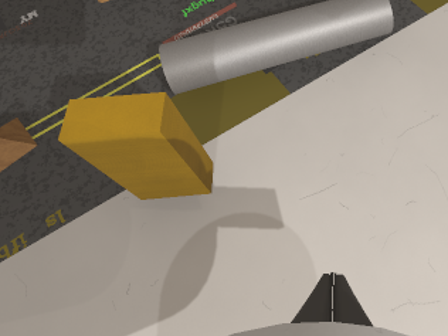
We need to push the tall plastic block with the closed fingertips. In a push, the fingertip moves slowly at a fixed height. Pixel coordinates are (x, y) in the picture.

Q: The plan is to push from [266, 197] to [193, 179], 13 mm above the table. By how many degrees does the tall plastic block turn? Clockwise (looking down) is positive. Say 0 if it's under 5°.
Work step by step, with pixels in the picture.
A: In the picture, it goes mostly left.
The center of mass is at [151, 153]. Projected to the push's height, it's at [171, 174].
The push's line passes through the center of mass.
Pushing left, through the center of mass, slides it with almost no turn.
Answer: 0
